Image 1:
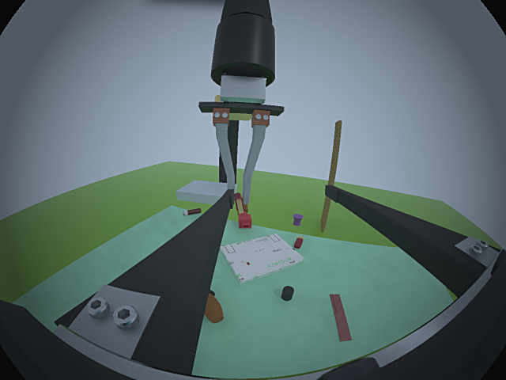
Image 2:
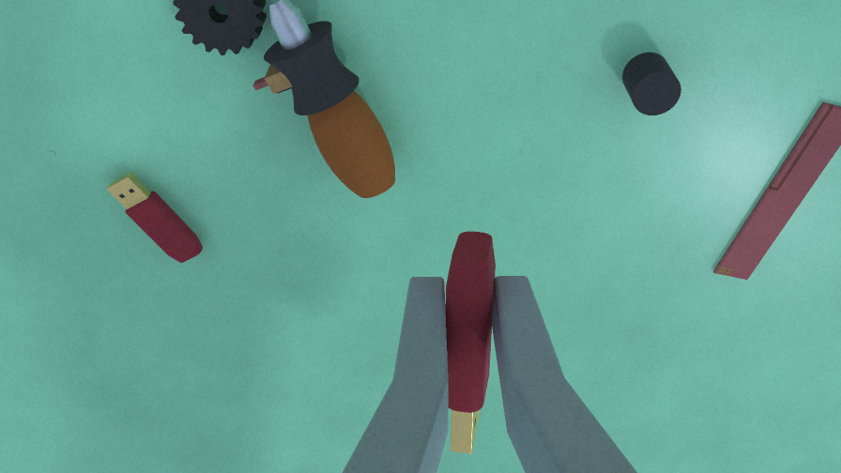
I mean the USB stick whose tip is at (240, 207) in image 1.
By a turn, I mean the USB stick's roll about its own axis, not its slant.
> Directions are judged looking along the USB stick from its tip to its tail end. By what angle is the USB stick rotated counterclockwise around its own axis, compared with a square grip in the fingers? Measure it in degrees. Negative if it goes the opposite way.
11
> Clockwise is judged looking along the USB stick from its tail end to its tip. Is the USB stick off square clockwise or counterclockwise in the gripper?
clockwise
